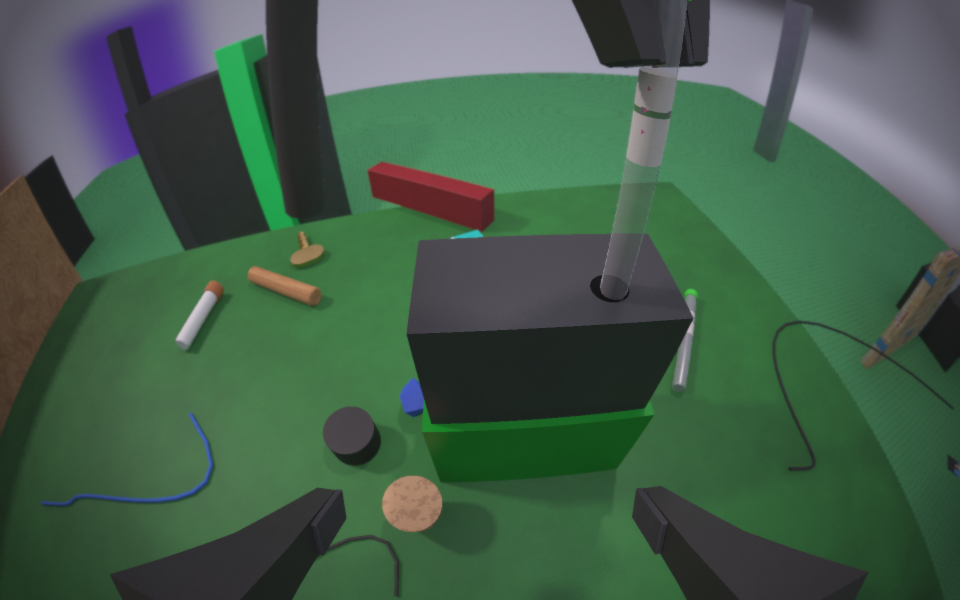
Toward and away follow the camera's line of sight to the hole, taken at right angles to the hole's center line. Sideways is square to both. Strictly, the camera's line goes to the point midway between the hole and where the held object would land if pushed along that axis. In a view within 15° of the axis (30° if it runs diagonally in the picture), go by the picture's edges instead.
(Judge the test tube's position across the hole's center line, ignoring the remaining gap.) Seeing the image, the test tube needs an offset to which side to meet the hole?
The left

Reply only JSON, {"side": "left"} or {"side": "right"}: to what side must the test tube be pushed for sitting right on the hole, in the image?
{"side": "left"}

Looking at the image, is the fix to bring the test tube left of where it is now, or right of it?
The fix is to bring it left.

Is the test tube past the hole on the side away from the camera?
No

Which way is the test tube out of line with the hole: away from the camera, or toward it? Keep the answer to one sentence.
It is out of line toward the camera.
